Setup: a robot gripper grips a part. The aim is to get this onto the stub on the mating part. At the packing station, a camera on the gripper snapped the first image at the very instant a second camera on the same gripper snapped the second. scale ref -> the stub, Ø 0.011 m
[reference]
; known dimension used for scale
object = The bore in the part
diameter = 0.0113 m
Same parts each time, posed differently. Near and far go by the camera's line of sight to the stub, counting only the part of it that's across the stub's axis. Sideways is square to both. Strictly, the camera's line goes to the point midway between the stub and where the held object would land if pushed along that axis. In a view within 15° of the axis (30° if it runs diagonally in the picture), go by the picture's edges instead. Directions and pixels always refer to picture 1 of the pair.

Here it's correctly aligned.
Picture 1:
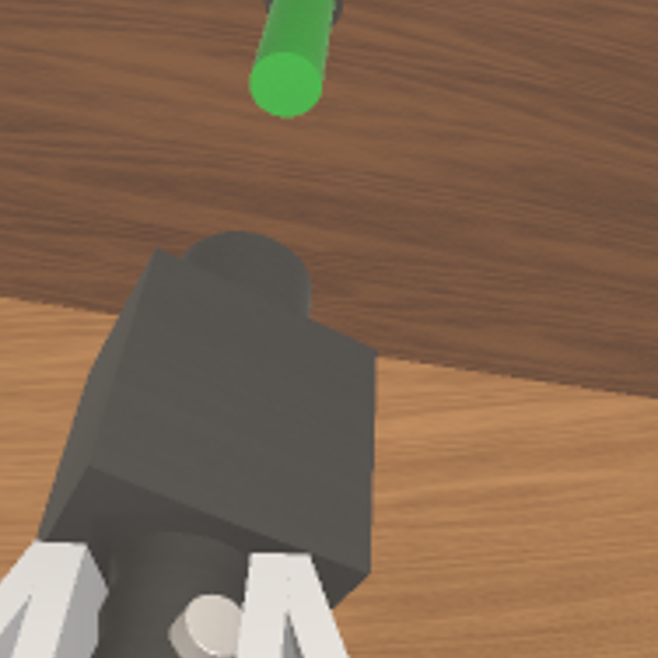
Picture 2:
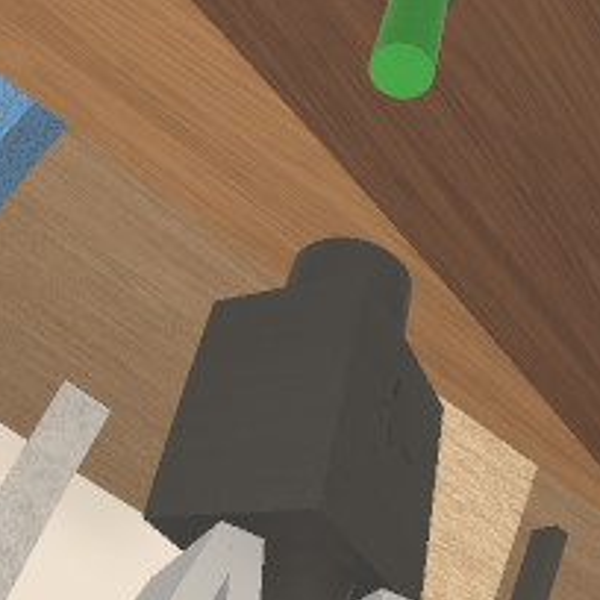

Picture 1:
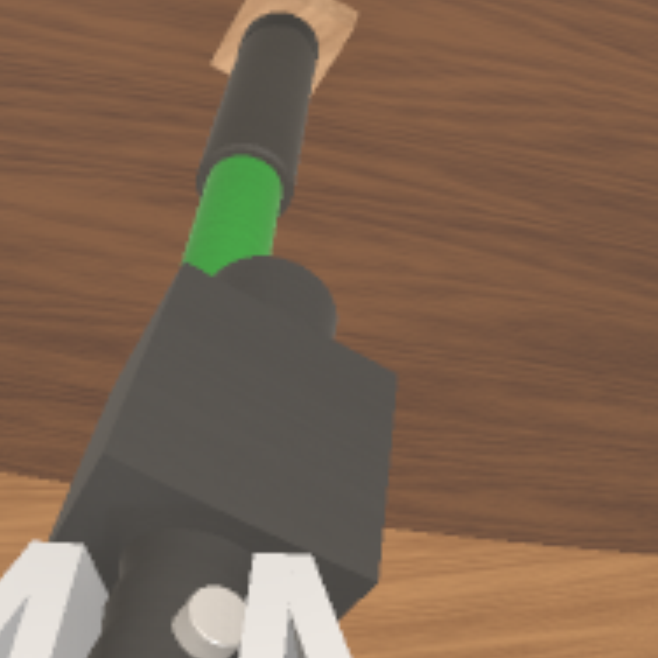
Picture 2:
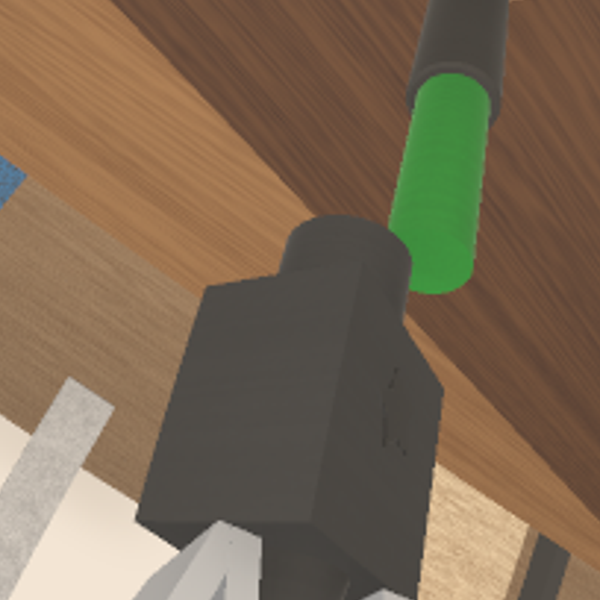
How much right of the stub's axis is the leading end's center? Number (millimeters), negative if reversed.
+6.3
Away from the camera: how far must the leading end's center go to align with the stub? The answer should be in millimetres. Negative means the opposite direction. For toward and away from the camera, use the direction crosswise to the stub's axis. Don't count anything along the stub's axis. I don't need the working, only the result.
+6.8
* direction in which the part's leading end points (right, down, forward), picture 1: [0.09, -0.59, 0.80]

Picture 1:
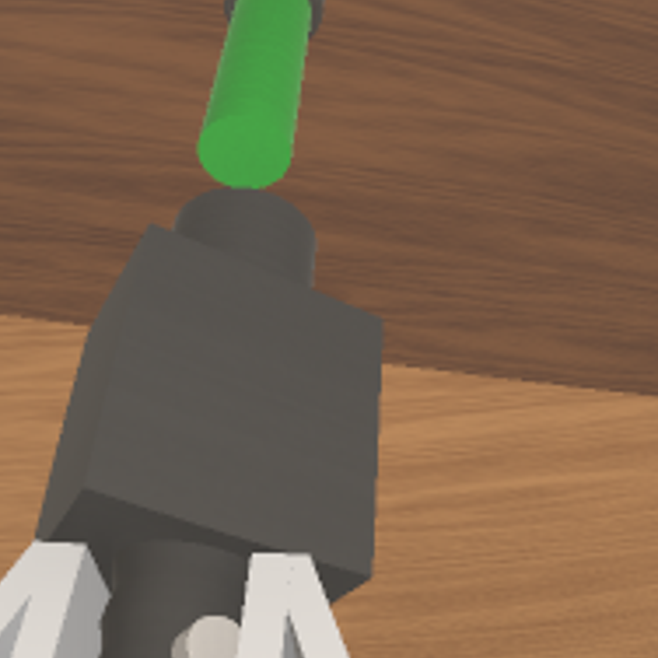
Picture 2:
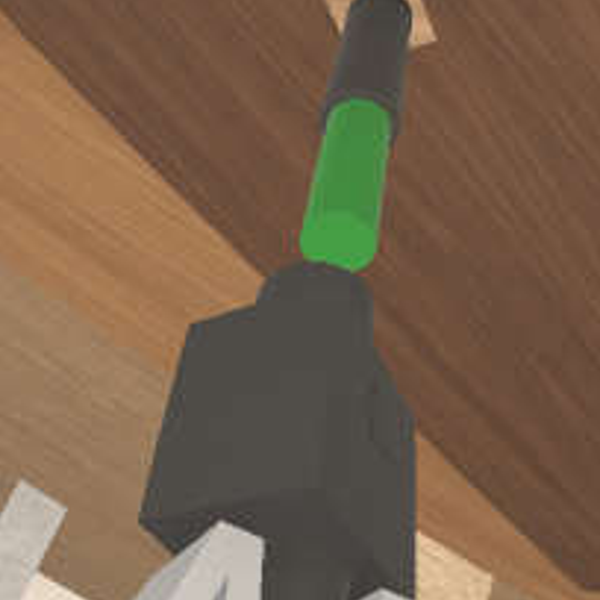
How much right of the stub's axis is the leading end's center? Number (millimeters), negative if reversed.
+1.7
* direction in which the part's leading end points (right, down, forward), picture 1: [0.05, -0.77, 0.63]

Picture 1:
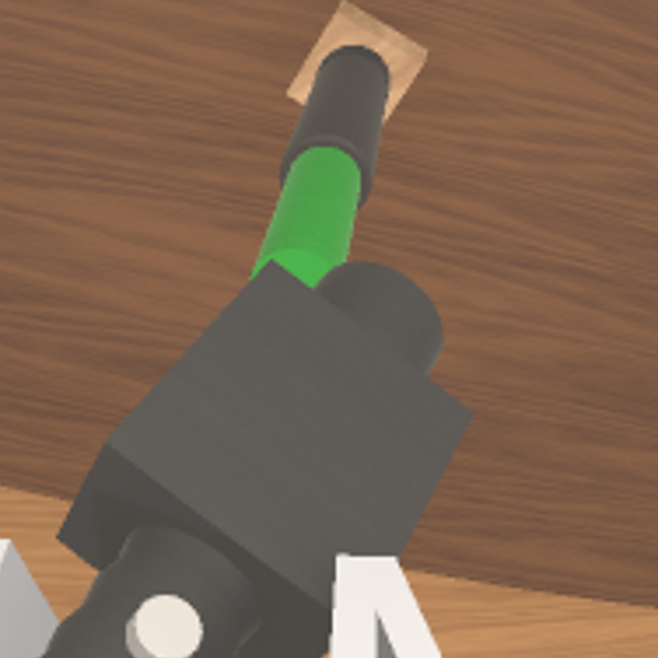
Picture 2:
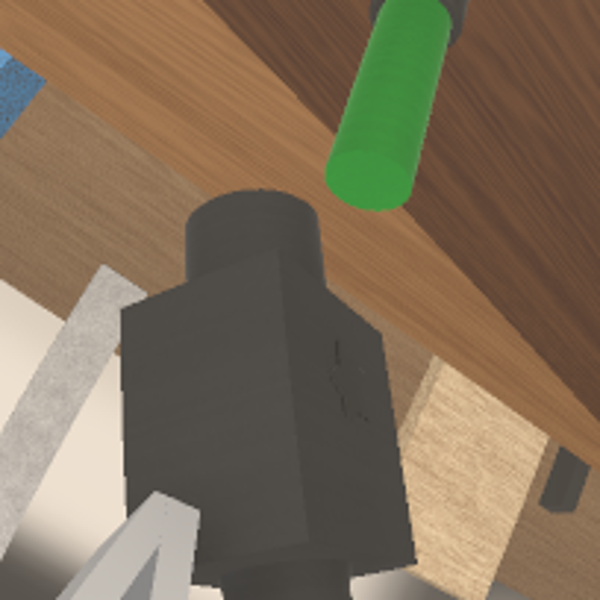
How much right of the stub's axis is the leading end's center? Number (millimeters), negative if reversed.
+10.0
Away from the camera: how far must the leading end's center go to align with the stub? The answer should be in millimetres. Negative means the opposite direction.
+5.4
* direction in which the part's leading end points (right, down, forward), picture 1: [0.41, -0.56, 0.72]

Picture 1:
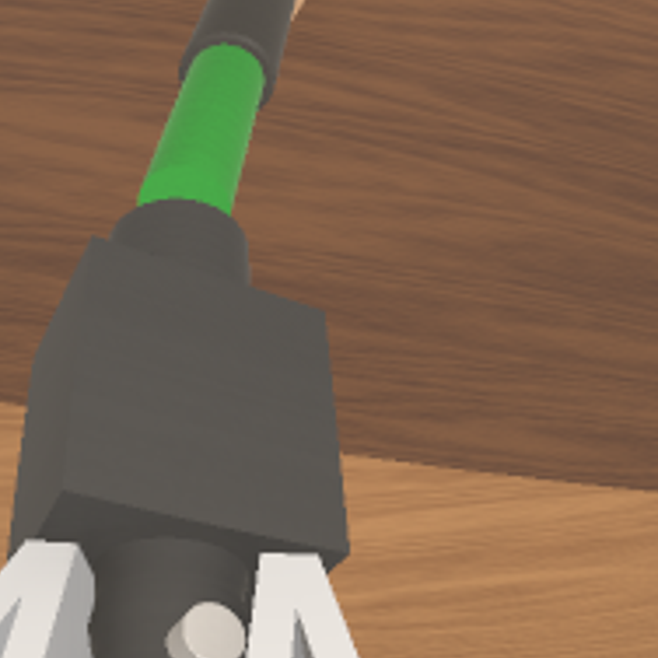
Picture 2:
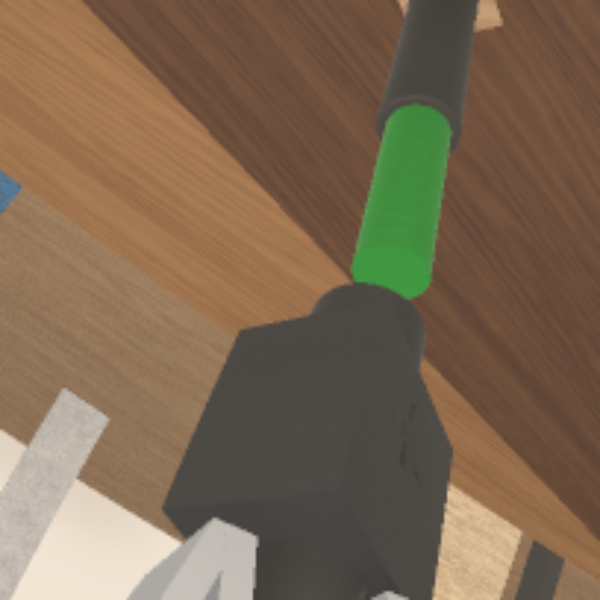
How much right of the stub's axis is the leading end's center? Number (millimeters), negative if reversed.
+0.8
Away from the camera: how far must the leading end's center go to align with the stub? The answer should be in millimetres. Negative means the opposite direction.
+1.5
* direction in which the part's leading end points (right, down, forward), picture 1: [-0.09, -0.74, 0.66]

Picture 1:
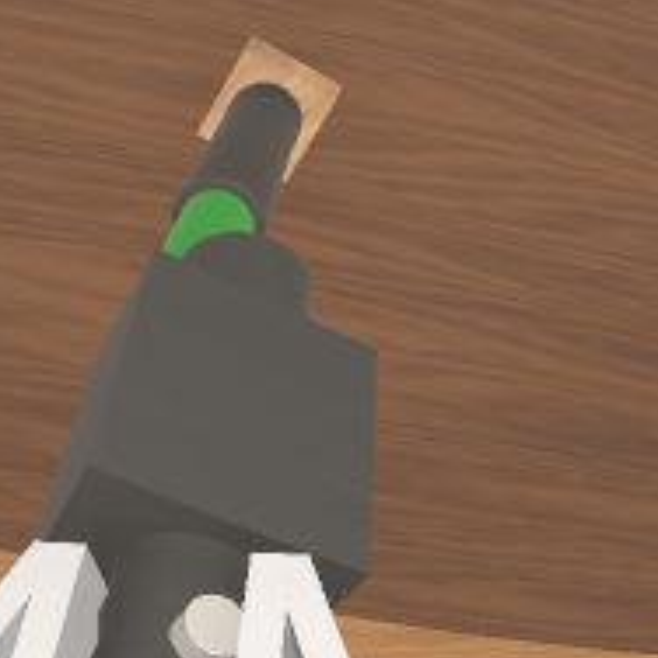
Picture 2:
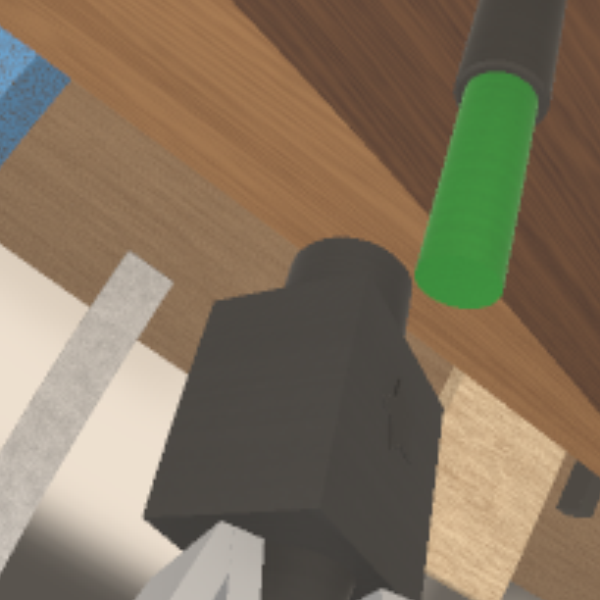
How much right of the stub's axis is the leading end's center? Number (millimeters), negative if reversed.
+5.9
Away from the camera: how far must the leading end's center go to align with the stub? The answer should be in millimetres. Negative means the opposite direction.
+11.6
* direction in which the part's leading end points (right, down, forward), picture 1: [0.04, -0.66, 0.75]
